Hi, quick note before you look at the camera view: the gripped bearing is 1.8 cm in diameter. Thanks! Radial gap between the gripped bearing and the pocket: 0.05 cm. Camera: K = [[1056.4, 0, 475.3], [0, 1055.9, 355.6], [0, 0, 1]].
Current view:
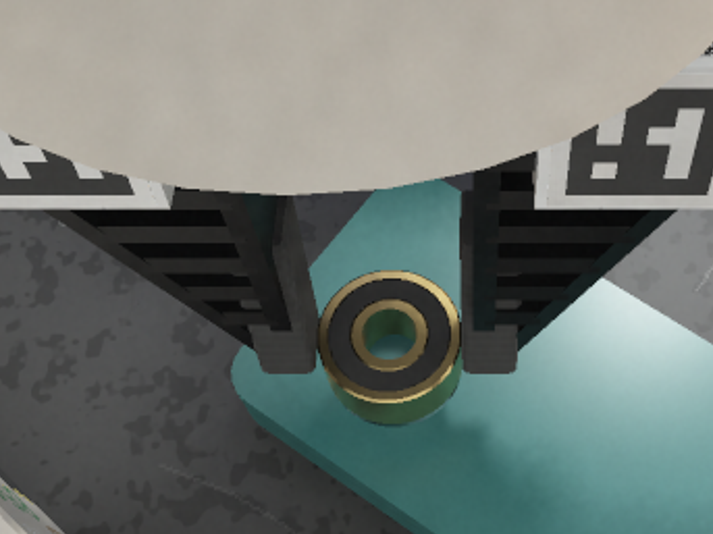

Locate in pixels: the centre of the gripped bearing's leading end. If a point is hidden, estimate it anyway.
(394, 358)

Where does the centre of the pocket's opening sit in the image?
(395, 363)

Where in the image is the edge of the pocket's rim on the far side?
(383, 303)

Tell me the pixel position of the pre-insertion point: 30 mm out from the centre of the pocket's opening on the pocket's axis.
(375, 265)

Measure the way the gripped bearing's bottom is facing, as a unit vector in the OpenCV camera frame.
[0.00, 0.38, 0.93]

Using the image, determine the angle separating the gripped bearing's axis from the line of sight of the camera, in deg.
23

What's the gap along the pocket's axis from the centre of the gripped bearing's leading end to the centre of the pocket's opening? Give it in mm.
10.4 mm

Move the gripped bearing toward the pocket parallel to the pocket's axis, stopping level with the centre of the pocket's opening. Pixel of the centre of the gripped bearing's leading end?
(399, 386)

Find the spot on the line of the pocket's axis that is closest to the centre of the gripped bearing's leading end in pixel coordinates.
(389, 333)

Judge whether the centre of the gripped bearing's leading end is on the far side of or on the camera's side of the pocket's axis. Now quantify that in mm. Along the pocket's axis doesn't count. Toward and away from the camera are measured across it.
3.6 mm to the camera's side

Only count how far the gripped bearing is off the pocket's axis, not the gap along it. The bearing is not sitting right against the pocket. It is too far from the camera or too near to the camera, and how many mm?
Too near to the camera, by 3.6 mm.

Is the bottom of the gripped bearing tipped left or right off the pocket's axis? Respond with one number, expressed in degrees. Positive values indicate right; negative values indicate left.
0
